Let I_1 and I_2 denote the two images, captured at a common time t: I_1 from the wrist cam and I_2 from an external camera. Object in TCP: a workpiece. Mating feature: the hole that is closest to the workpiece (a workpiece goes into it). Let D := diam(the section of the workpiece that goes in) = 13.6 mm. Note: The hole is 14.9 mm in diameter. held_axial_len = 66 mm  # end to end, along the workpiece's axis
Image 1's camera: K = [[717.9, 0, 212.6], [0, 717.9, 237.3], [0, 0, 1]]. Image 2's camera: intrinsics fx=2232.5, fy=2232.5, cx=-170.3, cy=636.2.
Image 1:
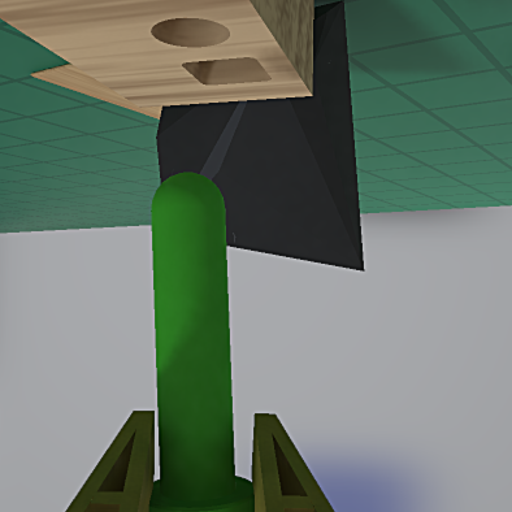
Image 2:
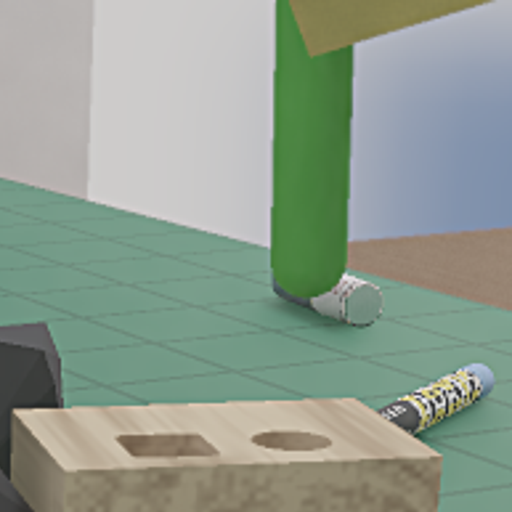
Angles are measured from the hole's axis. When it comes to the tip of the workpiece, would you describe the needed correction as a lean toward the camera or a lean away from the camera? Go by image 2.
Toward
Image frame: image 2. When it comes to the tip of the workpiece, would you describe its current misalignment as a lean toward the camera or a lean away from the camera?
Away
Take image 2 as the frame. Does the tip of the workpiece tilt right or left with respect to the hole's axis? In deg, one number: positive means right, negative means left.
2
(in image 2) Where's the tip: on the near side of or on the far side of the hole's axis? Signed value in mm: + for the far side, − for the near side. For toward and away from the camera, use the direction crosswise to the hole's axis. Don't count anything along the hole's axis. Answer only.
0.0
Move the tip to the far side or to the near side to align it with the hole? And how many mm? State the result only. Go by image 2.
0.0 mm
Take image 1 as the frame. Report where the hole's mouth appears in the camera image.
(190, 33)
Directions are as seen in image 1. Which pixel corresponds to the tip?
(186, 173)
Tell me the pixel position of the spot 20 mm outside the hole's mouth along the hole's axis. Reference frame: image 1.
(187, 137)
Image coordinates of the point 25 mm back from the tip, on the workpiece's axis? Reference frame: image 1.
(191, 310)
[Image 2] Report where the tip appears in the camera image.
(307, 296)
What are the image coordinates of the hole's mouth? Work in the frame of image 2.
(291, 440)
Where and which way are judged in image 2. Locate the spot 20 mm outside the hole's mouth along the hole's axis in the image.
(298, 333)
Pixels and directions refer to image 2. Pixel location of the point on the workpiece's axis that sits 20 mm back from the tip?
(310, 185)
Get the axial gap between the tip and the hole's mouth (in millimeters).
26.9
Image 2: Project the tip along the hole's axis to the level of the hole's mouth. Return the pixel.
(297, 441)
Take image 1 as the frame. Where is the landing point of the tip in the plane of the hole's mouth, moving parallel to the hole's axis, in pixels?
(190, 31)
